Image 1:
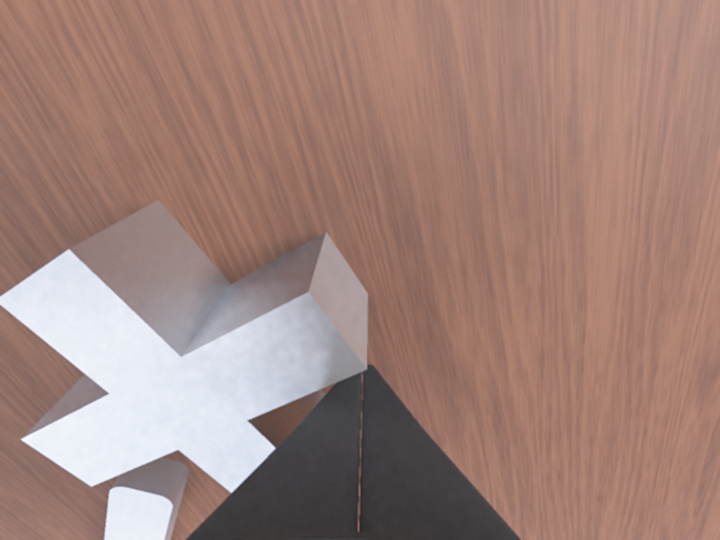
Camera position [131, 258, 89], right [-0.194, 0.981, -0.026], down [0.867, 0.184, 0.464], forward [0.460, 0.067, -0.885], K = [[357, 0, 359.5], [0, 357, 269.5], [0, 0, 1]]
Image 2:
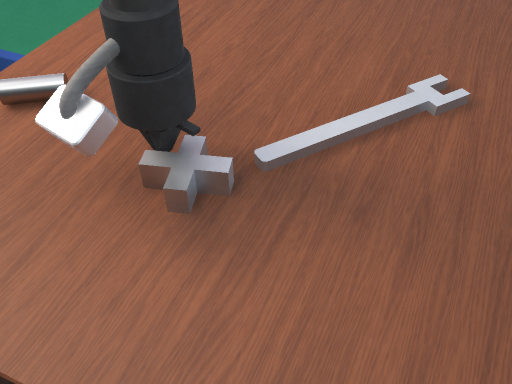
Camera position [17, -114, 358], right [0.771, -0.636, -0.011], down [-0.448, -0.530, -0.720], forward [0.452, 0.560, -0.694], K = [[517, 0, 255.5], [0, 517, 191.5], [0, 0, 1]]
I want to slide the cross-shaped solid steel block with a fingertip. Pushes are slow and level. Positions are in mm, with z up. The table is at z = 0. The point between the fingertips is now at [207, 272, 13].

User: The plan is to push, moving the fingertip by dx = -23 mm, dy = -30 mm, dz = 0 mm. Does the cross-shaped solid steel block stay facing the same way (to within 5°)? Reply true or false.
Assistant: false

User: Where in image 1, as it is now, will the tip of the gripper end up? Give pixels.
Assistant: [263, 296]
